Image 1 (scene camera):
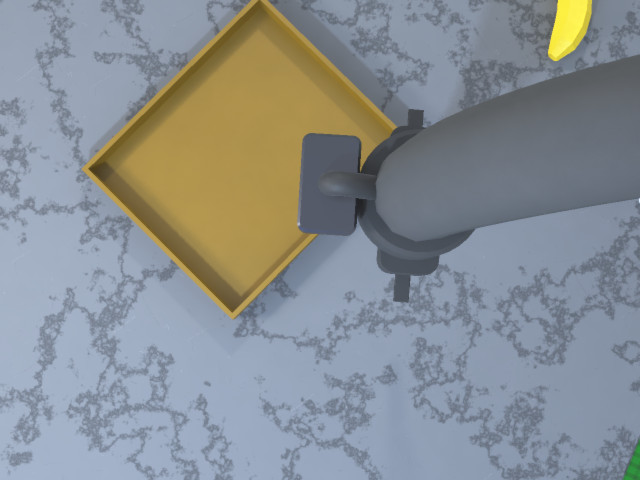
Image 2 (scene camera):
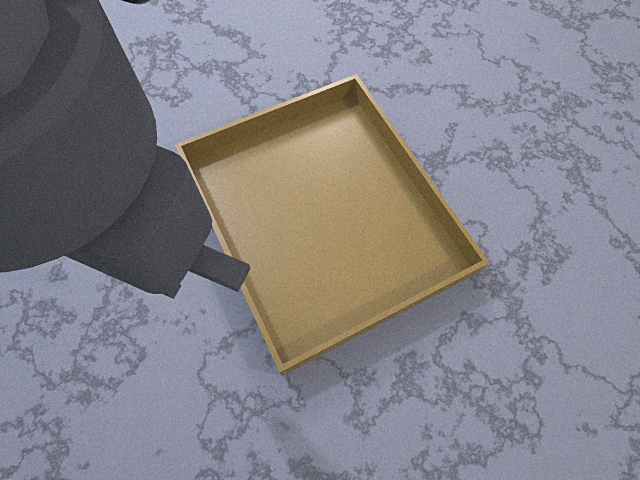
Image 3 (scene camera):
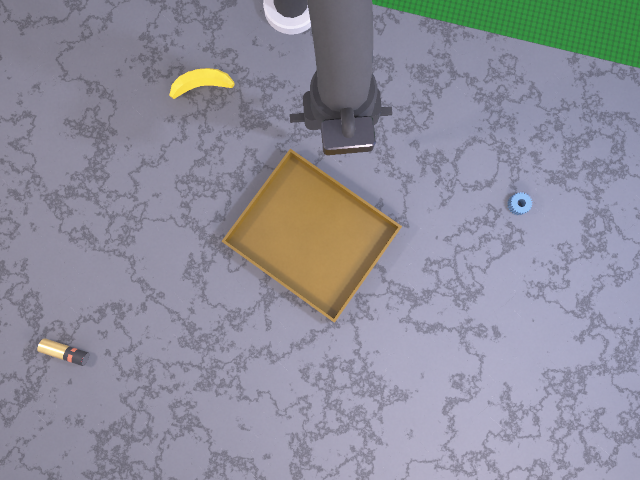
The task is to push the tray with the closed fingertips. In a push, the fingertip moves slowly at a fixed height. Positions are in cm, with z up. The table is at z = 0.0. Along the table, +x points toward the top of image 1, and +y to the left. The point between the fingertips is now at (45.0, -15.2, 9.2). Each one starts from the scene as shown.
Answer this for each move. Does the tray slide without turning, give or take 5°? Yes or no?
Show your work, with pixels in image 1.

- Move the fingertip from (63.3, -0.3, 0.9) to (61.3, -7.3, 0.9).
Center of mass: (247, 157)
Path: (212, 11) to (294, 34)
Looking along the push, its line passes 11.2 cm left of the center of mass.
Pushing on the left turns it clockwise.
Answer: No

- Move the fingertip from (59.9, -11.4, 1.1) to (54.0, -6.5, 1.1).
Center of mass: (247, 157)
Path: (342, 49) to (284, 118)
Looking along the push, its line passes 0.3 cm left of the center of mass.
That leaves almost no lever to turn it.
Answer: Yes

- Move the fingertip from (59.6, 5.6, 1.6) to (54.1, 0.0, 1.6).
Center of mass: (247, 157)
Path: (141, 51) to (207, 117)
The line of the push goes through the center of mass.
That leaves almost no lever to turn it.
Answer: Yes

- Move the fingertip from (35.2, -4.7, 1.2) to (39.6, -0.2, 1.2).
Center of mass: (247, 157)
Path: (262, 343) to (208, 290)
Looking along the push, its line passes 10.2 cm left of the center of mass.
Pushing on the left turns it clockwise.
Answer: No

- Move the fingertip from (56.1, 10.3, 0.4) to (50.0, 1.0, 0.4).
Center of mass: (247, 157)
Path: (87, 96) to (197, 167)
Looking along the push, its line passes 3.1 cm right of the center of mass.
Pushing on the right turns it counterclockwise.
Answer: No
